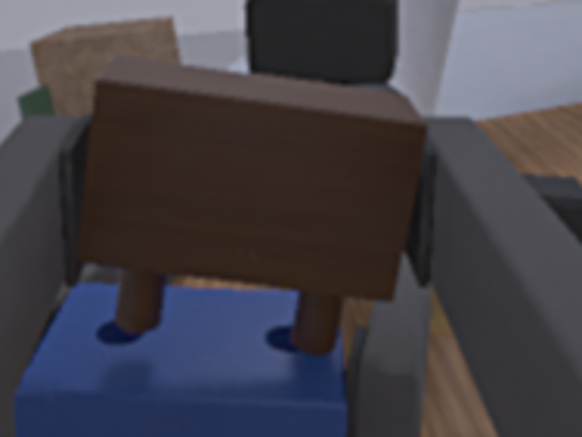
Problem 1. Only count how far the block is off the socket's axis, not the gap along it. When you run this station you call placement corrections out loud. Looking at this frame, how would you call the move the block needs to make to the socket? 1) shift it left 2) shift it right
1
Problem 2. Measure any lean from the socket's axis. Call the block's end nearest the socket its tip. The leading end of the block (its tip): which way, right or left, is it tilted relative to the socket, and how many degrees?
Left, 8°
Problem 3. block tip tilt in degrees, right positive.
-8
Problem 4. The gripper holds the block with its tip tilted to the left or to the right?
The tip is tilted to the left.
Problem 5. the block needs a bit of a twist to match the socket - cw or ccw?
cw
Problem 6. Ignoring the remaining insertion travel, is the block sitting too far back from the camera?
No.
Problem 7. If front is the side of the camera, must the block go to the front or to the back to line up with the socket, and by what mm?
To the back, 5.2 mm.
